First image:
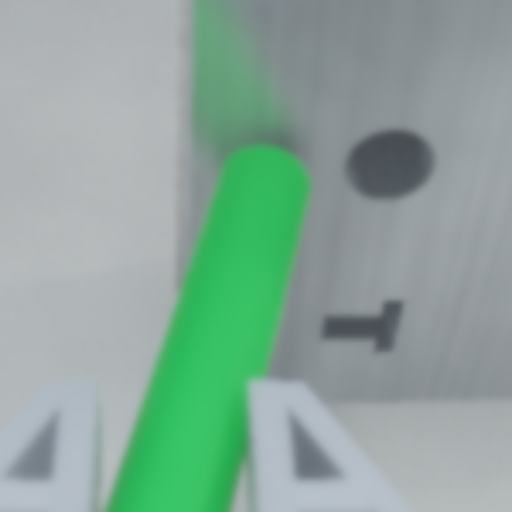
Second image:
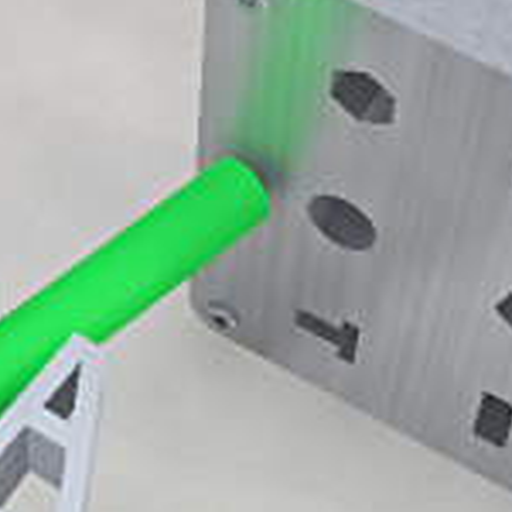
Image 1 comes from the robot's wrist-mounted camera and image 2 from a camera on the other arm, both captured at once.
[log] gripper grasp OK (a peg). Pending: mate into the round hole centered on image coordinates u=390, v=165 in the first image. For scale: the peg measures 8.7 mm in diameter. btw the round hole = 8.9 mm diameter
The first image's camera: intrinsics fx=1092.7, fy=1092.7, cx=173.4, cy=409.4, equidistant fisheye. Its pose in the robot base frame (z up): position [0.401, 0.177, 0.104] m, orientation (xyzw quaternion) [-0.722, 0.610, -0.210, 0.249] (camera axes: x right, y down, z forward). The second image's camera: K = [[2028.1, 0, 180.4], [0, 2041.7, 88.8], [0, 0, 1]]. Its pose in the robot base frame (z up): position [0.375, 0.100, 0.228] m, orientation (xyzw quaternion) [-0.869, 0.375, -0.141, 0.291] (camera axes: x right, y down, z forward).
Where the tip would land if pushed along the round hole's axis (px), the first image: (264, 173)
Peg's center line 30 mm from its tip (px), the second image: (45, 336)
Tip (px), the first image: (265, 183)
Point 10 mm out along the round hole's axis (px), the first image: (408, 235)
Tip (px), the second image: (242, 189)
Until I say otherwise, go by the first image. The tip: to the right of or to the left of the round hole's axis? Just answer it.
Left
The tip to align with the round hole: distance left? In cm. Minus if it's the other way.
-1.21
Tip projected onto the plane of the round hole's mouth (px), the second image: (248, 180)
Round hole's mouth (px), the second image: (342, 223)
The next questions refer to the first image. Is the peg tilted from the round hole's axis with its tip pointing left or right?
Right
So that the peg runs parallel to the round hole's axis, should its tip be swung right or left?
Left
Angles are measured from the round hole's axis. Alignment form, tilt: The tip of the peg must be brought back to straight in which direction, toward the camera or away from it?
The tip must be brought back 6° toward the camera.
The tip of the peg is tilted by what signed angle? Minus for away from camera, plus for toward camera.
-6°
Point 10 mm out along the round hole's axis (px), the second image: (298, 287)
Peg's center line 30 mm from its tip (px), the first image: (196, 417)
